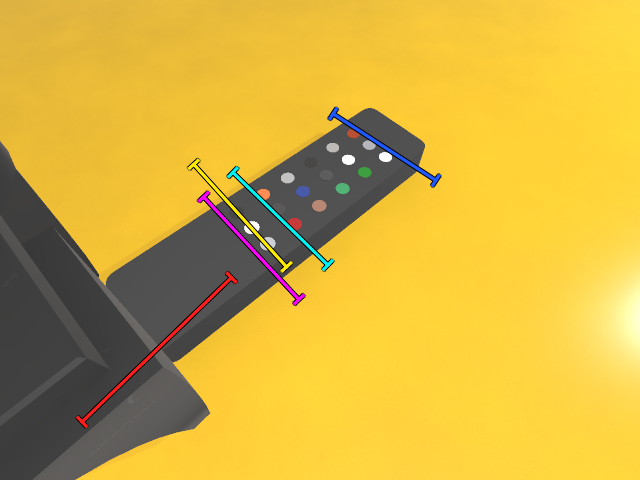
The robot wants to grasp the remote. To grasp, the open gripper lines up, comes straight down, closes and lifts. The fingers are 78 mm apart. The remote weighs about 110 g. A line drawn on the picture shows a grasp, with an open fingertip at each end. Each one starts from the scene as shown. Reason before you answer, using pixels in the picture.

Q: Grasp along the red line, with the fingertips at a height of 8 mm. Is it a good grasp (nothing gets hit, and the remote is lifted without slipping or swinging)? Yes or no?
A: Open fingertips: (82, 421) and (231, 277)
Way in: a finger hits the remote at (230, 258).
Answer: No

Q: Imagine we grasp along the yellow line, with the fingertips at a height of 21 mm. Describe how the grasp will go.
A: Open fingertips: (193, 164) and (286, 266)
Way in: clear.
Between the pads: nothing. They close 2 mm short of it.
Answer: The fingers miss it, and close on air.
